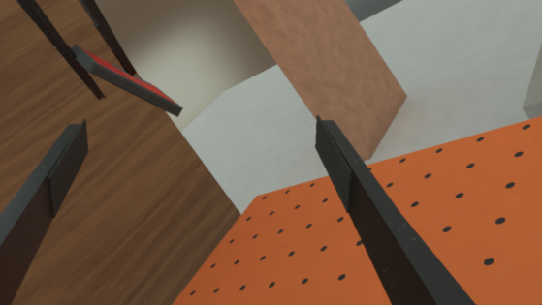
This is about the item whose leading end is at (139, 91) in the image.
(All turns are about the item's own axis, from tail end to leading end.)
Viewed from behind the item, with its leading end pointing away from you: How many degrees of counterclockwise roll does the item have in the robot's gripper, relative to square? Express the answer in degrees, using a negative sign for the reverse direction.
-26.6
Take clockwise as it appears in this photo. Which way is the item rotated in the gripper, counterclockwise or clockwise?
counterclockwise
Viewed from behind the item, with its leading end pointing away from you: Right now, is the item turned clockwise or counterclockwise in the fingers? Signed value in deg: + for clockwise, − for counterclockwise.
26.6
